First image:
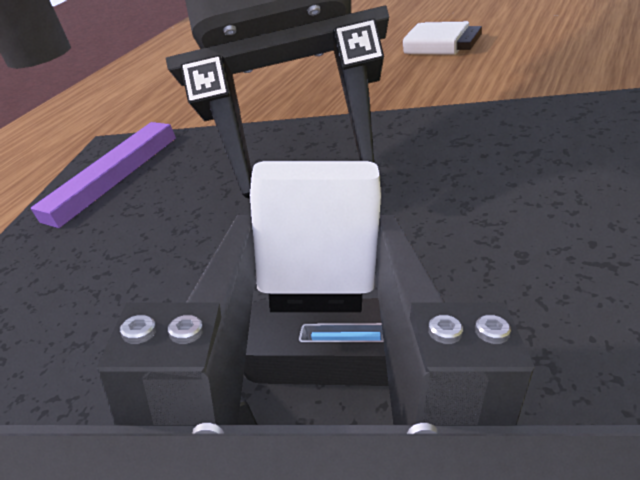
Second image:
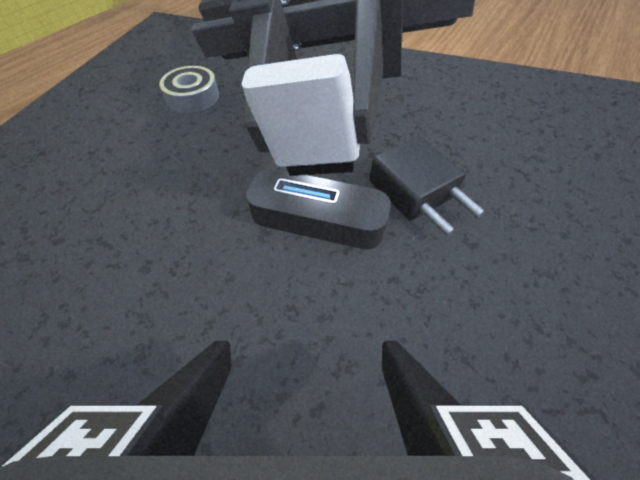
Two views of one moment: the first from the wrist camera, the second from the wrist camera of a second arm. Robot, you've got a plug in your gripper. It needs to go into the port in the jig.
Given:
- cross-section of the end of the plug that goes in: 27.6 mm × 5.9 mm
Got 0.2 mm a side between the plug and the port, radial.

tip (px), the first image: (315, 306)
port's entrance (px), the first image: (344, 332)
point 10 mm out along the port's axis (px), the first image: (339, 311)
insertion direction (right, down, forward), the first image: [0.19, 0.76, 0.62]
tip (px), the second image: (321, 169)
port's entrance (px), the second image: (306, 190)
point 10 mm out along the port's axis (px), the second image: (305, 174)
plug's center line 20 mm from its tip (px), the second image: (310, 133)
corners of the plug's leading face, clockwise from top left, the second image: (291, 166), (354, 161), (353, 172), (289, 176)
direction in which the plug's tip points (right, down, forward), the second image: [0.20, 0.48, 0.85]
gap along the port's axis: 13.5 mm
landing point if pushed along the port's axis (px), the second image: (321, 191)
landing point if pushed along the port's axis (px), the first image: (323, 336)
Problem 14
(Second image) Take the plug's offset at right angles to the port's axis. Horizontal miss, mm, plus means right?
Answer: 6.8 mm
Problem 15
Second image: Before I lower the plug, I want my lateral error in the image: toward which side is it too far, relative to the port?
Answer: The right.
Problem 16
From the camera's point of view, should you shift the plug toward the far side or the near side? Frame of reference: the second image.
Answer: The far side
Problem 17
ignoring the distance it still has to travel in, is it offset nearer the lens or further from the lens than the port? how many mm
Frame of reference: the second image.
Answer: nearer the lens, 0.7 mm
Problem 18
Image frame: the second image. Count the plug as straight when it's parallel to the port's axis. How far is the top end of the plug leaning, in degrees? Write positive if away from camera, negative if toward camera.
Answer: -5°
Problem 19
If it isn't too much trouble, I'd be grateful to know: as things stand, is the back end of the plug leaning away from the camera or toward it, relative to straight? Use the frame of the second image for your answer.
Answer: Toward
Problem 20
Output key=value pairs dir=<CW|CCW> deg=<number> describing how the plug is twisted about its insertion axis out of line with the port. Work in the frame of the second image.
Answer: dir=CCW deg=10
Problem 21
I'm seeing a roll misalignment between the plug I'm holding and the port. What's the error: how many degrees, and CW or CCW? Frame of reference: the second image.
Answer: 10° CCW
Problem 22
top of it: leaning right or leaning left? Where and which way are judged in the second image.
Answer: left
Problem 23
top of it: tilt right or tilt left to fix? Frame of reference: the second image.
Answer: right
